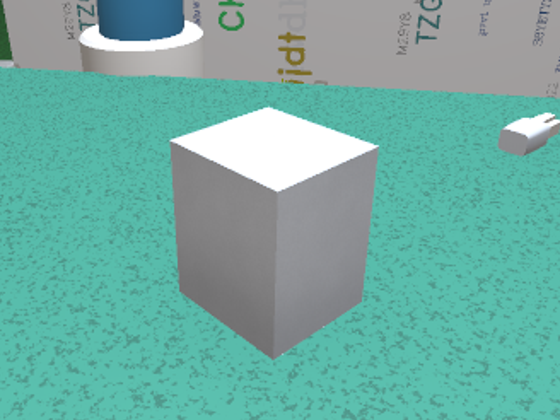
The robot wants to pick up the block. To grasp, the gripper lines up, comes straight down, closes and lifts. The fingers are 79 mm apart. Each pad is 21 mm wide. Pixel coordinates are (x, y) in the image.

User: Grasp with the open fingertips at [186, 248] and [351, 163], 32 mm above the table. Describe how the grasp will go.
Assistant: It's held firmly, and lifts cleanly.
